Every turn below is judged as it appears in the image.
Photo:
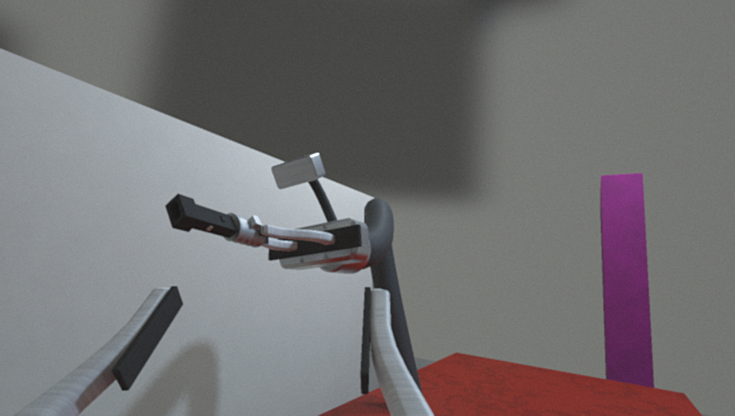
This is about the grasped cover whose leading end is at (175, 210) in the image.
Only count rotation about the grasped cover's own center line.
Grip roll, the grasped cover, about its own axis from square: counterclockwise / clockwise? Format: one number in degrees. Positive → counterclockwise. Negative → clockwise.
31

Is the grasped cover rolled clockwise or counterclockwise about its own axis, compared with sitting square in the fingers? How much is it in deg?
31° counterclockwise
